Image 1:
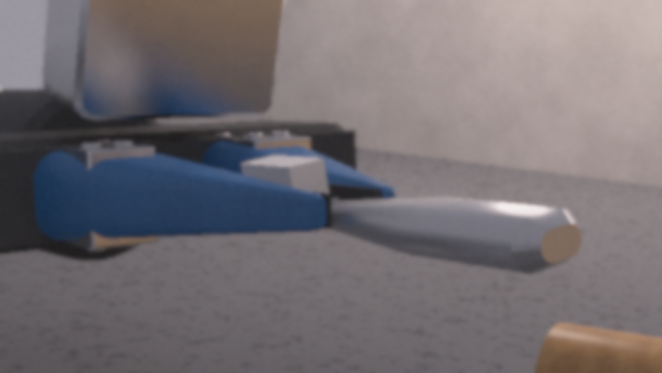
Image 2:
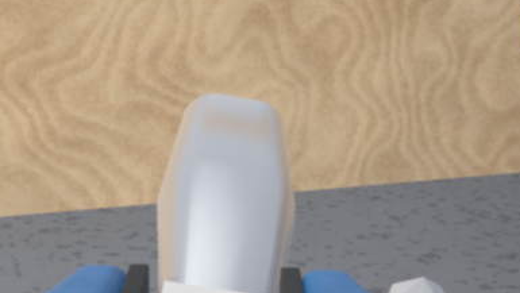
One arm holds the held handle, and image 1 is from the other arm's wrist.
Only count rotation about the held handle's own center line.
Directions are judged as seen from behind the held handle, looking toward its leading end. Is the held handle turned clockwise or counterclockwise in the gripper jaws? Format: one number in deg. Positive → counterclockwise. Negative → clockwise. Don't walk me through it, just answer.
-8
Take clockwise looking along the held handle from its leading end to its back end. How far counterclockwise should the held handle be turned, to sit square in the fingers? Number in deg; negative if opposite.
-8
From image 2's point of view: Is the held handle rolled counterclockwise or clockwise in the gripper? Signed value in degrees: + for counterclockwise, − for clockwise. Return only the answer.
-8
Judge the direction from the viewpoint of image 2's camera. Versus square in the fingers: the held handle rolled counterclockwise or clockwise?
Clockwise
